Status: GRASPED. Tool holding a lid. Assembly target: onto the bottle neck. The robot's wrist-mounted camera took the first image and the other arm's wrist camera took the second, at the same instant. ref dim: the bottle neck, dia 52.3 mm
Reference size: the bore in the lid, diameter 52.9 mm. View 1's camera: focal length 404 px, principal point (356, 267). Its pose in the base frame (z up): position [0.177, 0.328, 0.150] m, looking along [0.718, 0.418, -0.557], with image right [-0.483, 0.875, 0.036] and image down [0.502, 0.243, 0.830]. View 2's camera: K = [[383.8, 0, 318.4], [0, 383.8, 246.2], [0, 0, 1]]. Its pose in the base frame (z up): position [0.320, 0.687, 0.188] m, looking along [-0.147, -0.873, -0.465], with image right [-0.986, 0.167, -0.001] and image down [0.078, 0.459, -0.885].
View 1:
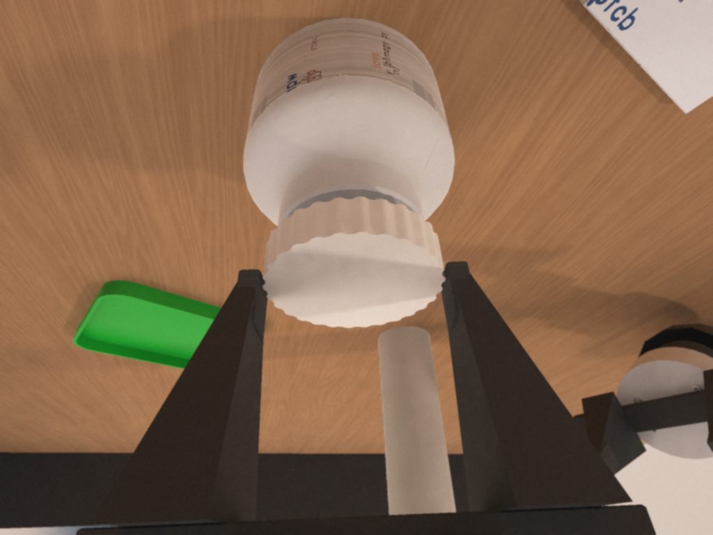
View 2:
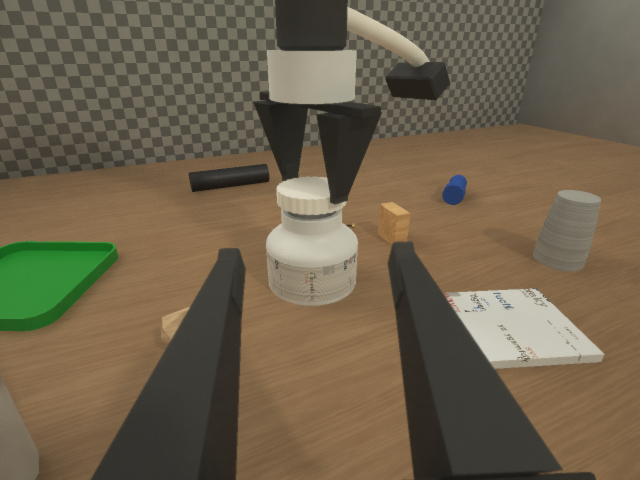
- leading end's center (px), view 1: (353, 256)
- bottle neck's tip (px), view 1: (352, 240)
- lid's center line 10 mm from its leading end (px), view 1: (354, 281)
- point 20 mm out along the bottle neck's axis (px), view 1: (353, 288)
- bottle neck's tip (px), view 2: (311, 209)
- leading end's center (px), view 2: (311, 201)
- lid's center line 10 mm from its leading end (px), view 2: (311, 190)
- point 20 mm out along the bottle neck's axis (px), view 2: (311, 187)
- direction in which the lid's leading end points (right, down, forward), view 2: [0.00, 0.89, 0.47]
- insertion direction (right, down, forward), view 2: [0.00, 0.89, 0.47]
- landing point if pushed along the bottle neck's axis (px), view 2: (311, 209)
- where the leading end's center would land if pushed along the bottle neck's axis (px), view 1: (352, 240)
